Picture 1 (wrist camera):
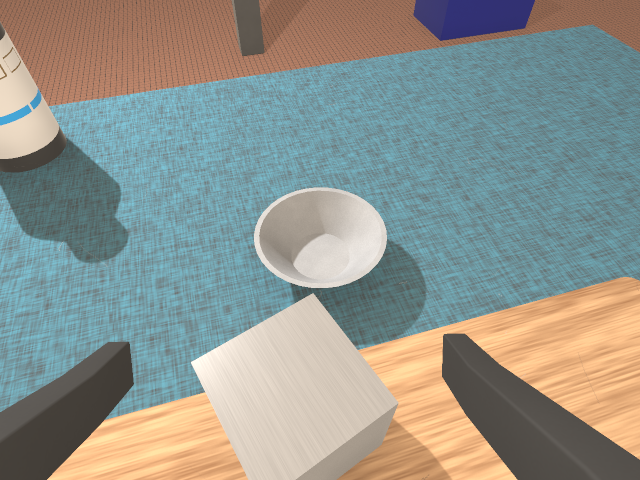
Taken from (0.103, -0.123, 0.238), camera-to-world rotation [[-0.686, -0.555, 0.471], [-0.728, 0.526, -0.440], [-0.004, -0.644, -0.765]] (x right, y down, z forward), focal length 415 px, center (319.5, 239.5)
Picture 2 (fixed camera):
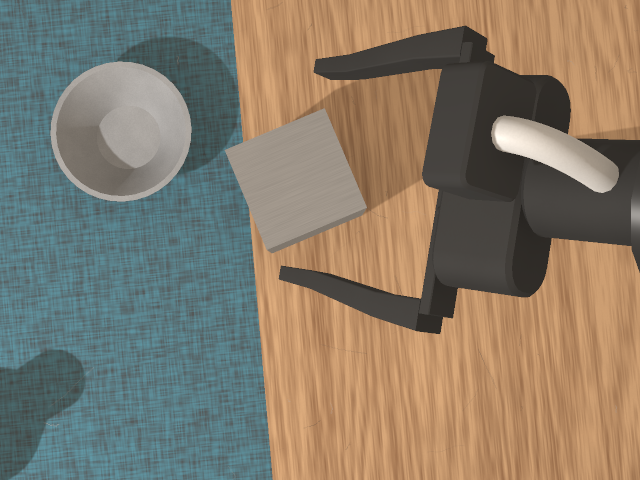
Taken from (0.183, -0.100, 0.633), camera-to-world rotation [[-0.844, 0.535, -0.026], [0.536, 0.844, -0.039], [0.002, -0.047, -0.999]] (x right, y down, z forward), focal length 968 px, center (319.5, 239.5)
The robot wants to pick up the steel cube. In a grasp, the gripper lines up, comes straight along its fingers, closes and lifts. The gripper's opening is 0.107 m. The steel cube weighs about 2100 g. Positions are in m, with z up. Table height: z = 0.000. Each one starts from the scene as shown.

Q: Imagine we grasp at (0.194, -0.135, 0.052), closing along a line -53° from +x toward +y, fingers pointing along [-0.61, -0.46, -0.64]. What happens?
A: It slips out as the fingers close.

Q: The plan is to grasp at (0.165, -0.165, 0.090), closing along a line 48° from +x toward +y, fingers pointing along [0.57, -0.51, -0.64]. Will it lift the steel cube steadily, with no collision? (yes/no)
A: no
